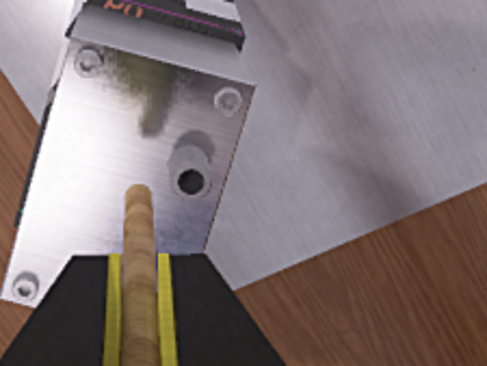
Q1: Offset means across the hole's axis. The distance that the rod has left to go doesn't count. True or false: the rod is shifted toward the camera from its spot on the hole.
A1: True
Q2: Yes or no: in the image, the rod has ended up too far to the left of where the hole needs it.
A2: Yes
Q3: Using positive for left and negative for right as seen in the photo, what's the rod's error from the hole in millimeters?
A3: +11.6 mm
